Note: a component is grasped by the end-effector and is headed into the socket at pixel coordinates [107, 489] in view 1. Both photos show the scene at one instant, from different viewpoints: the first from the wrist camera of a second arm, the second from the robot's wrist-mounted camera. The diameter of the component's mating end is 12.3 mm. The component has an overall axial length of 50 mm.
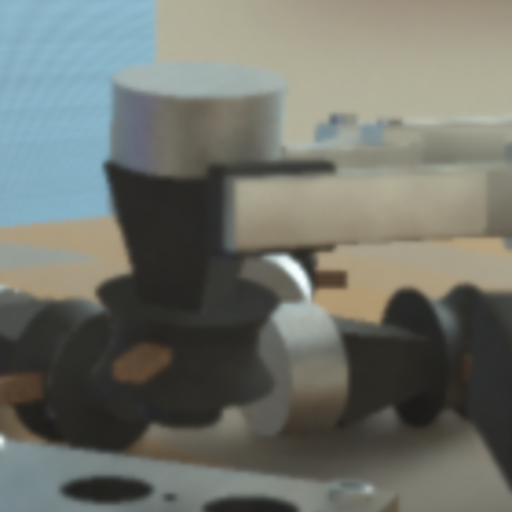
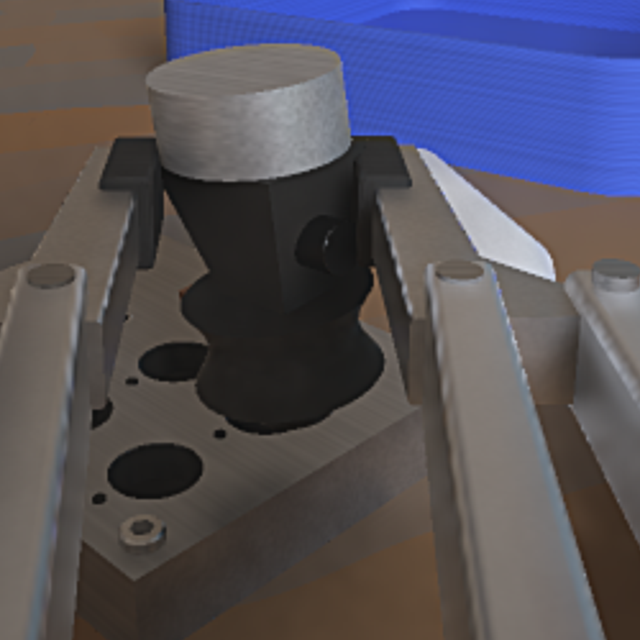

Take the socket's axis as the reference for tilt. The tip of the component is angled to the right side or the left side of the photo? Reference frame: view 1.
It is angled to the left side.
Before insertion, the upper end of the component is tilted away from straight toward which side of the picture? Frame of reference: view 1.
Right
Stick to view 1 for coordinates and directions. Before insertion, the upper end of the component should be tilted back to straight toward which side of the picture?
Left
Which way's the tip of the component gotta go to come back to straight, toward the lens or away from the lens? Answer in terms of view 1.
Toward
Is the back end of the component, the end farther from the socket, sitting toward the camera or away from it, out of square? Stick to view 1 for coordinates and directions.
Toward the camera
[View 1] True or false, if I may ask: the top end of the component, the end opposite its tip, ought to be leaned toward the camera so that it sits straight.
False
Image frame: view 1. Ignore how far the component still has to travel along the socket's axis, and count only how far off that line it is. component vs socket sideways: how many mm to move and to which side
10.6 mm, left
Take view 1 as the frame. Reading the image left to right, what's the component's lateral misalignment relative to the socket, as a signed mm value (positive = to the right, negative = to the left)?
+10.6 mm
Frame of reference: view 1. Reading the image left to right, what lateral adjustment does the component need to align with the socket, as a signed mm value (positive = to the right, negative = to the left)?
-10.6 mm
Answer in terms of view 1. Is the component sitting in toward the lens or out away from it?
out
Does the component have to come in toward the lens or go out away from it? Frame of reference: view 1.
in
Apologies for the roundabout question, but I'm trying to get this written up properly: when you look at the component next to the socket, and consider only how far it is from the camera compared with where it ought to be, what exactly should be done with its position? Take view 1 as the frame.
Move it closer to the camera
